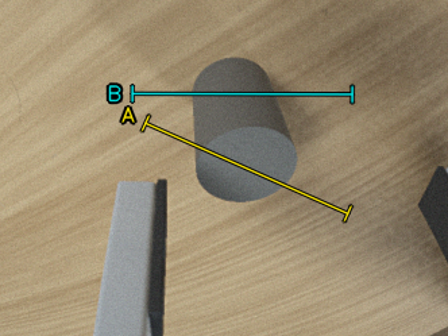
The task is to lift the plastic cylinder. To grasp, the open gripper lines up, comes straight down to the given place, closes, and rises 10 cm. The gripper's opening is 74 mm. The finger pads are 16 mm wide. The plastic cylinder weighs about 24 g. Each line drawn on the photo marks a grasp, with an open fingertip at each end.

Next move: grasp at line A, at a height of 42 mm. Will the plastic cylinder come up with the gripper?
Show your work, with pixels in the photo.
Open fingertips: (145, 123) and (347, 213)
Way in: clear.
Between the pads: nothing. They close 3 mm short of it.
Answer: No.
